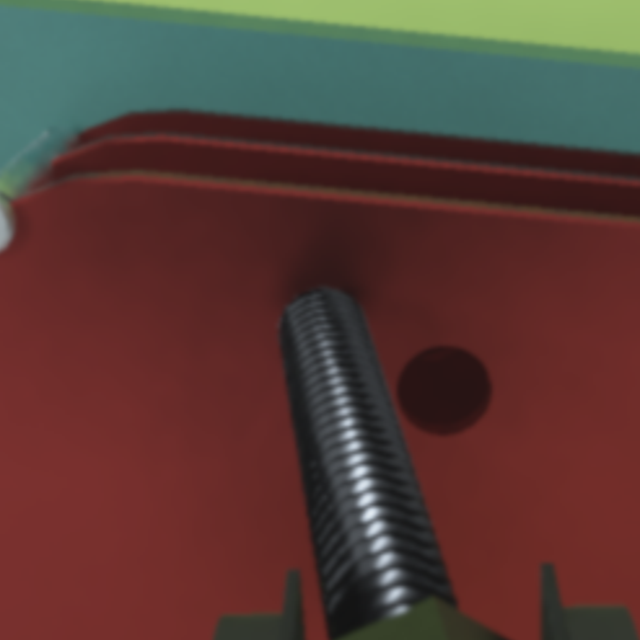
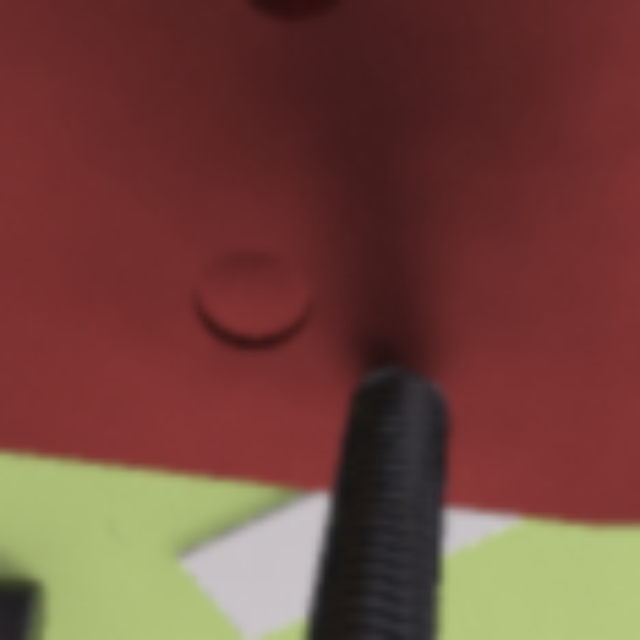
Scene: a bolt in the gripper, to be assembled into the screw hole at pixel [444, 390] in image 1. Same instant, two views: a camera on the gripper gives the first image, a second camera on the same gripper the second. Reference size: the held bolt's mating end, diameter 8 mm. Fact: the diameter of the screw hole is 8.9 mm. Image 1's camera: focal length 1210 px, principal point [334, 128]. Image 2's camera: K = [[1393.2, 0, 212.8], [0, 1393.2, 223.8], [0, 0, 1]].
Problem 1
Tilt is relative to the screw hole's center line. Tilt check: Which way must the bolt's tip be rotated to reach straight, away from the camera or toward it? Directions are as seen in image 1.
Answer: The tip must be rotated 6° away from the camera.

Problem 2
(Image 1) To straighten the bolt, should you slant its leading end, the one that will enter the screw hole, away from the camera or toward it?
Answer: away

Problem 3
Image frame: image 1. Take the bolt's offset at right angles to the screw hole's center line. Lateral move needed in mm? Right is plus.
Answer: 10 mm

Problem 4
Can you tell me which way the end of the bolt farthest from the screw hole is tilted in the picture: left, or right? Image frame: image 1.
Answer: Right

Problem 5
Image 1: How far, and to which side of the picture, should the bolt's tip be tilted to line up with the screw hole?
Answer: 5° to the right

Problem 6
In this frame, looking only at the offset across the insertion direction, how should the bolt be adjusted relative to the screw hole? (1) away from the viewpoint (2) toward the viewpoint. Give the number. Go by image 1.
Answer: 1
